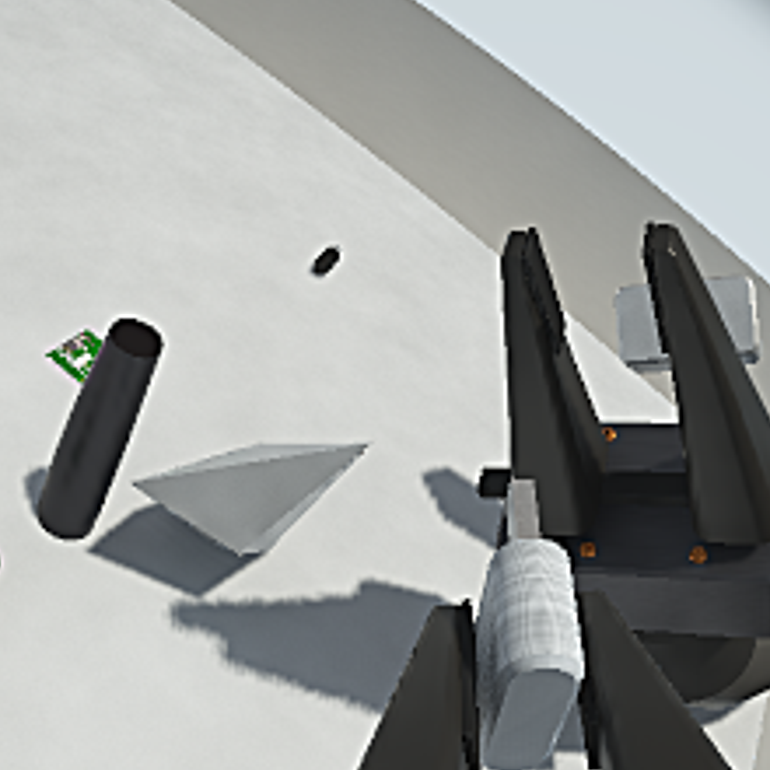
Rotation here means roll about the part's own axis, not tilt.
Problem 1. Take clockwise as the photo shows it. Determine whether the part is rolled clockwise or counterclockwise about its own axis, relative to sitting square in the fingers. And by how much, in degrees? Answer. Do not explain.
clockwise, 13°
